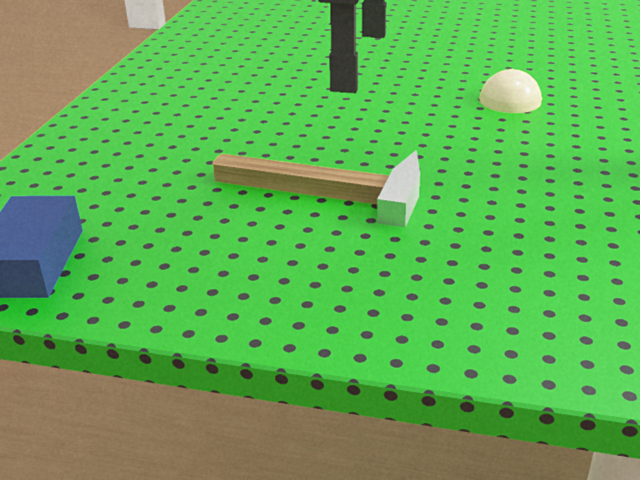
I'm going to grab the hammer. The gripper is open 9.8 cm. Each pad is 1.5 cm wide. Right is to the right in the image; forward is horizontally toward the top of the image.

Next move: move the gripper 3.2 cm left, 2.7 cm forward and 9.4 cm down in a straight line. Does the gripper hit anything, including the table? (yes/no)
no
